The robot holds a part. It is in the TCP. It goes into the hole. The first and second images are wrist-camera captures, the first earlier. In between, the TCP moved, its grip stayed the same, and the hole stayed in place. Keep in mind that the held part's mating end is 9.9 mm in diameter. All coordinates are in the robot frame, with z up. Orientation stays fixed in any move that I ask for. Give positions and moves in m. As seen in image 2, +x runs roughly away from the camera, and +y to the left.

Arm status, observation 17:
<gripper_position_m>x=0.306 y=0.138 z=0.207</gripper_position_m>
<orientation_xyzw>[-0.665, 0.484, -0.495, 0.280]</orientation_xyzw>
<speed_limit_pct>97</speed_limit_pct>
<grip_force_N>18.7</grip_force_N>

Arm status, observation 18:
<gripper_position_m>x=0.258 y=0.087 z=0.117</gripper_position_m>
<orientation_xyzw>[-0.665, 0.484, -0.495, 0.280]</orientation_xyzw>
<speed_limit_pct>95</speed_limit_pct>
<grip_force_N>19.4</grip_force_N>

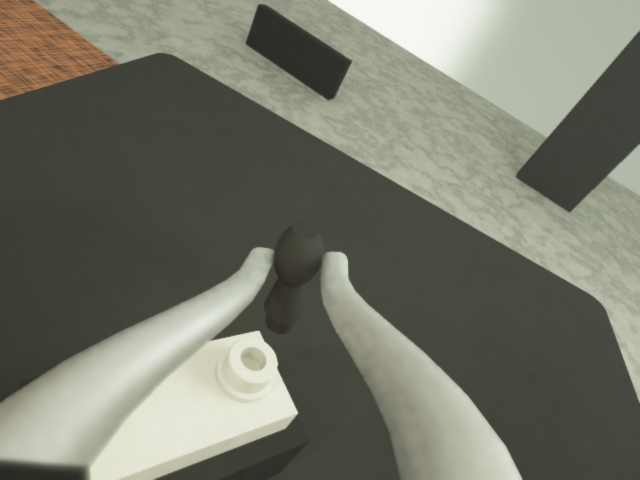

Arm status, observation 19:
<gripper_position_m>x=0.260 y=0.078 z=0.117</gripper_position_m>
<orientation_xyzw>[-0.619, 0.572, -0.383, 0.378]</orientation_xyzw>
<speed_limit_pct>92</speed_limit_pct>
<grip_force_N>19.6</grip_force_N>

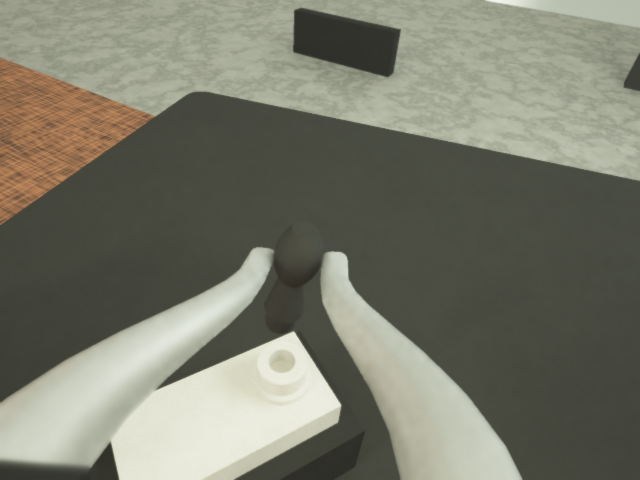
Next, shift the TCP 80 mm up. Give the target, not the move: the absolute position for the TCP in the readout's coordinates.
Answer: x=0.260 y=0.078 z=0.197
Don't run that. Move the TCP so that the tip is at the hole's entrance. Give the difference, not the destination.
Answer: x=0.005 y=0.000 z=-0.030
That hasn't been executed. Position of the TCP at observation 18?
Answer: x=0.258 y=0.087 z=0.117
